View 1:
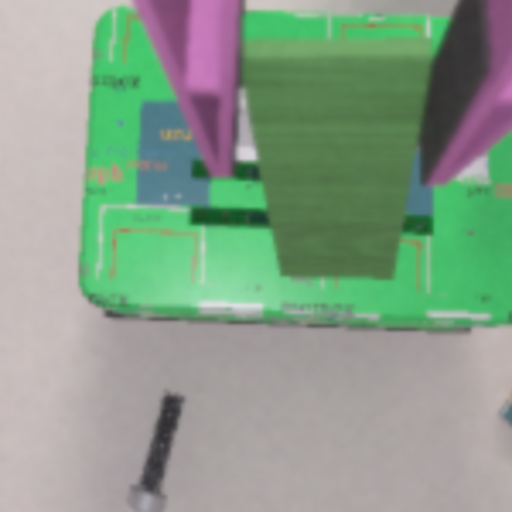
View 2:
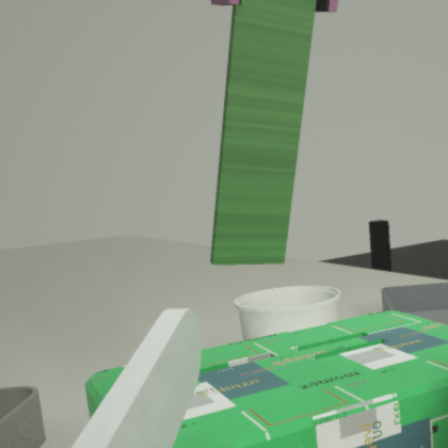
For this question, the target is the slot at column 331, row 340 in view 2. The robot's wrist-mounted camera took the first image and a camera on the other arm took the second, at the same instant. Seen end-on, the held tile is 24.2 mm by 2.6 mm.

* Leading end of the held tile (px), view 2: (248, 263)
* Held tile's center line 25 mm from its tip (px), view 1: (336, 236)
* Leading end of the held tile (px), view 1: (336, 272)
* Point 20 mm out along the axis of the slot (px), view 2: (326, 280)
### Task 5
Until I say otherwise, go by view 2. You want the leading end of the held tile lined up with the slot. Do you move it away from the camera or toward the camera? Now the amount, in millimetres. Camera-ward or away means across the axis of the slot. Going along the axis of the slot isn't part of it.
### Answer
5.0 mm toward
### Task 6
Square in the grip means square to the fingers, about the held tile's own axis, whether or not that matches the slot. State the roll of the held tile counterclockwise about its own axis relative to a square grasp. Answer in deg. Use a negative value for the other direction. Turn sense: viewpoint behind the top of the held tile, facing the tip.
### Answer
-1
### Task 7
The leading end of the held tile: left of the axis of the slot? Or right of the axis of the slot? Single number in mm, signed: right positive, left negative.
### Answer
-24.3
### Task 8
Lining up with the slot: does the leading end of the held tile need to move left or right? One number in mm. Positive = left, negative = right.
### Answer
-24.3
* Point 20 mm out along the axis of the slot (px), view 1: (245, 206)
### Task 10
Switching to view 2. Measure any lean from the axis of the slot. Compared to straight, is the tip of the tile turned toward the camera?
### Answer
No
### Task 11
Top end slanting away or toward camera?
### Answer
toward
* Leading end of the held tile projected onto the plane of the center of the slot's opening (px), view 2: (256, 344)
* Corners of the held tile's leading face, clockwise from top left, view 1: (281, 266), (393, 268), (393, 279), (280, 277)
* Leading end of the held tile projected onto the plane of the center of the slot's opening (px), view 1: (323, 280)
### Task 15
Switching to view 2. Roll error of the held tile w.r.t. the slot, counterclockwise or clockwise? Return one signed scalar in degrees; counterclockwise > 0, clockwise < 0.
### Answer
0
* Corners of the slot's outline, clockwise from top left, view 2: (291, 347), (362, 331), (369, 334), (297, 350)
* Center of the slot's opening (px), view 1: (243, 217)
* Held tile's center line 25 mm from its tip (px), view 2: (256, 186)
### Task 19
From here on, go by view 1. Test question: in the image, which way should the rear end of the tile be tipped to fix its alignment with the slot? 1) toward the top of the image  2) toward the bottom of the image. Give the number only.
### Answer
2
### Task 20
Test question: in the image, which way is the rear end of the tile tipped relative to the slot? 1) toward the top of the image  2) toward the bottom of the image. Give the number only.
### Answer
1
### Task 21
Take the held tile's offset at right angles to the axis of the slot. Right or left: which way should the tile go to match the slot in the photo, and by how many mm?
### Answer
Left, 19.5 mm
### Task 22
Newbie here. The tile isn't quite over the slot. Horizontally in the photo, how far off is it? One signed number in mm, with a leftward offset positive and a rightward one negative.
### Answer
-19.5 mm
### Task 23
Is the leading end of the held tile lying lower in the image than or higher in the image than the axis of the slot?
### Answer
Lower
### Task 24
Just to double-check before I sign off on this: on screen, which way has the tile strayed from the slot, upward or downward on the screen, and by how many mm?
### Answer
Downward, 15.4 mm
